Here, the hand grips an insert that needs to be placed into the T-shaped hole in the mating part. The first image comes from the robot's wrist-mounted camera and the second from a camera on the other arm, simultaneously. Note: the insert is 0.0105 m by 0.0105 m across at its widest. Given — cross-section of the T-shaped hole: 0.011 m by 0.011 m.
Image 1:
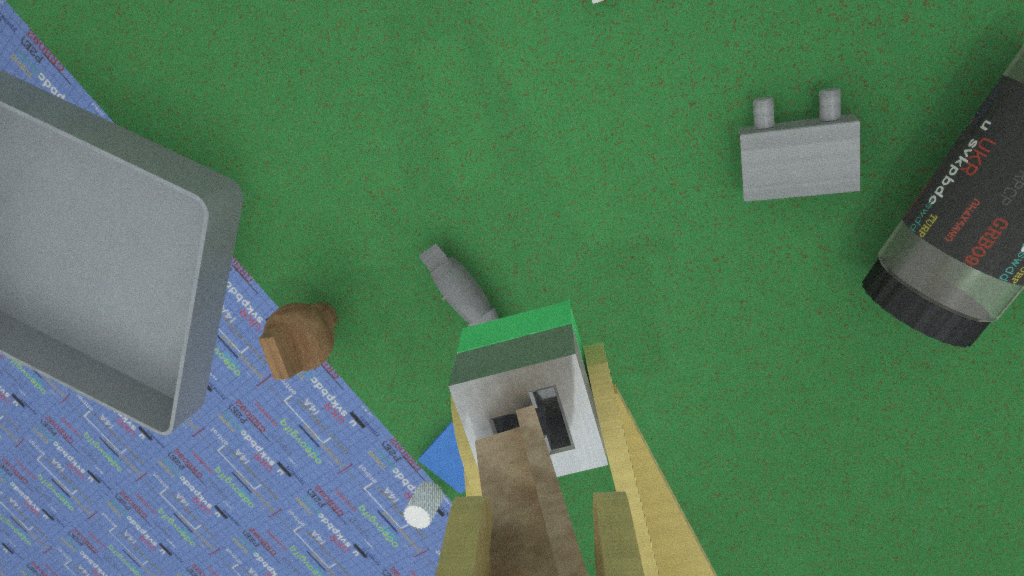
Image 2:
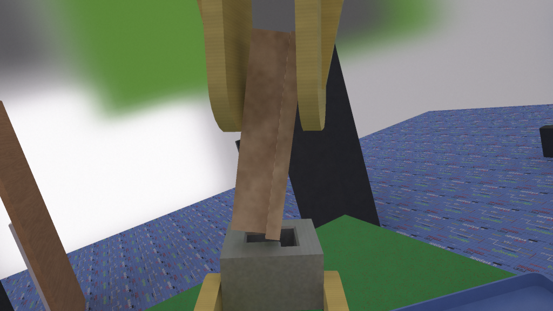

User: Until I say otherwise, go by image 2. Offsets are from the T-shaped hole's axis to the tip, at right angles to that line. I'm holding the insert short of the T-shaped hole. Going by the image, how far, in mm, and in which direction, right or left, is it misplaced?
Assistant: 3.4 mm, left
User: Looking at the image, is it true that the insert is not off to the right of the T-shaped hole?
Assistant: Yes
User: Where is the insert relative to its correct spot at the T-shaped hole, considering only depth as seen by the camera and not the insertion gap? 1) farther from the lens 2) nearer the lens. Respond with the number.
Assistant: 2
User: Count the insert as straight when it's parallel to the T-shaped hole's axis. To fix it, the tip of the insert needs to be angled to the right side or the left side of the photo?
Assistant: It needs to be angled to the right side.
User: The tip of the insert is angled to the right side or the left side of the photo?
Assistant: It is angled to the left side.
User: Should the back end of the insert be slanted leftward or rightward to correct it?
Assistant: It should be slanted leftward.
